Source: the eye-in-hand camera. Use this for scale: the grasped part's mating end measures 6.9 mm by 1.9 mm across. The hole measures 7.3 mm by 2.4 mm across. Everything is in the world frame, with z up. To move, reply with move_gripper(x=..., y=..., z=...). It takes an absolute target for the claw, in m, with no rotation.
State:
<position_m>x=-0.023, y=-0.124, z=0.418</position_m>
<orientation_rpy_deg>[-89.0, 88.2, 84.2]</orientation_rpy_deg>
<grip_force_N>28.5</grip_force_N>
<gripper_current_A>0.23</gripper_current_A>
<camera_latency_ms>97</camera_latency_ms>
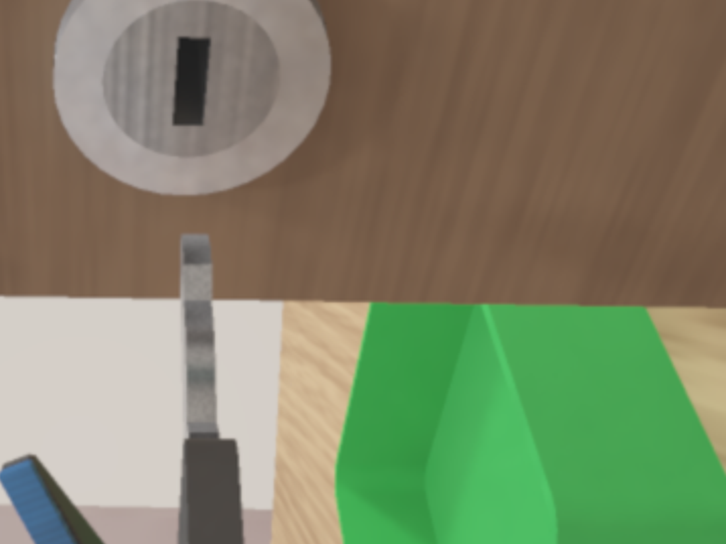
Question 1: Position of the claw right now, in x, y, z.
x=-0.023, y=-0.124, z=0.418

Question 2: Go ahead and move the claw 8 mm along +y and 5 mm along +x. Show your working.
Now at x=-0.023, y=-0.124, z=0.418
Move by x=0.005, y=0.008, z=0.000
x: -0.023 + 0.005 = -0.018
y: -0.124 + 0.008 = -0.116
z: 0.418 + 0.000 = 0.418
=> move_gripper(x=-0.018, y=-0.116, z=0.418)
